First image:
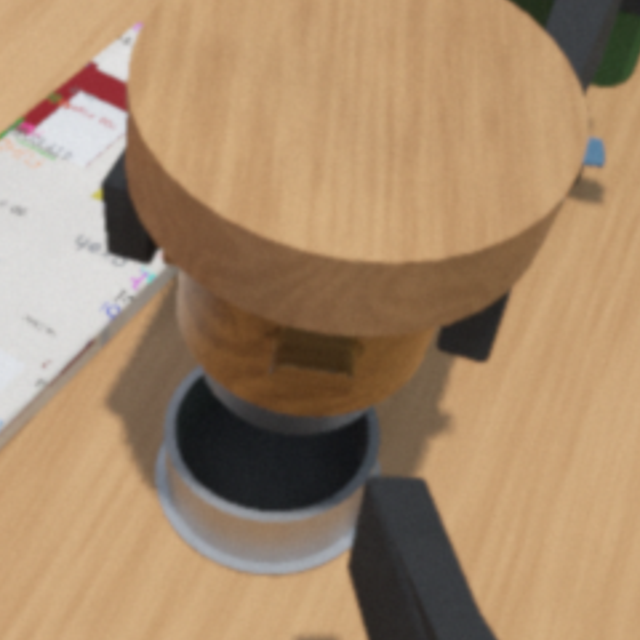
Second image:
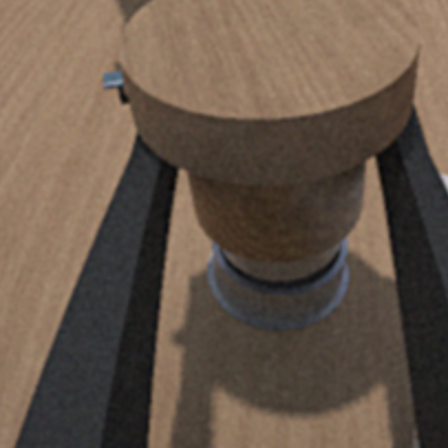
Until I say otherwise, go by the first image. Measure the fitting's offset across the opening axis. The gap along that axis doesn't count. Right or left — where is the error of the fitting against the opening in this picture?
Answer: Right
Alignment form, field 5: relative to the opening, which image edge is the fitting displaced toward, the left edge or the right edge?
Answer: Right edge
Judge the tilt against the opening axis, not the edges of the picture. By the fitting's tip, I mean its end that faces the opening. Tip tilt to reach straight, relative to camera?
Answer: 2° toward the camera.
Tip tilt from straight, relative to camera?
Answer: 2° away from the camera.
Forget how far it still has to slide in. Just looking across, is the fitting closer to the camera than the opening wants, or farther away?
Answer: farther away
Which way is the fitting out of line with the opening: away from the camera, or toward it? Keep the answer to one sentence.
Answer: It is out of line away from the camera.
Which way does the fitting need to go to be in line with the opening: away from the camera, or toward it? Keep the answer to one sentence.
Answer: It needs to go toward the camera.
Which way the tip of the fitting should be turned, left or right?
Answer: It should be turned to the right.
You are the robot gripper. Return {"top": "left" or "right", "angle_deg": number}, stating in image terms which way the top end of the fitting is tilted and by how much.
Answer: {"top": "right", "angle_deg": 5}
